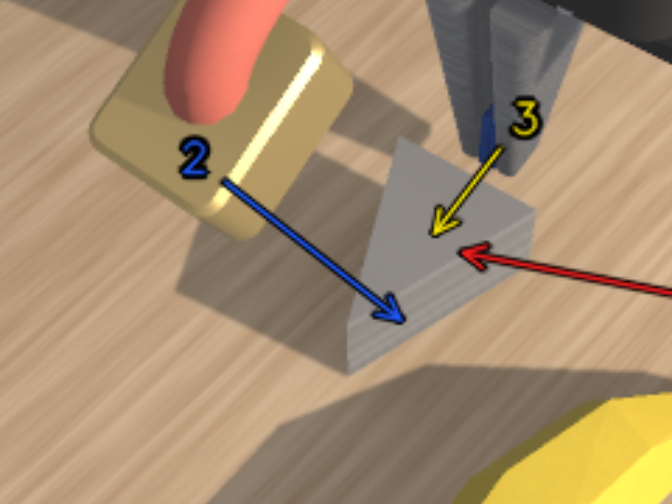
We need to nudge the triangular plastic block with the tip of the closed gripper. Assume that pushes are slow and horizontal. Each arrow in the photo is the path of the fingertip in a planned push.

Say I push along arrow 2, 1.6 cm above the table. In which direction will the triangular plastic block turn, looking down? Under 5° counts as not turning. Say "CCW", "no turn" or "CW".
CCW
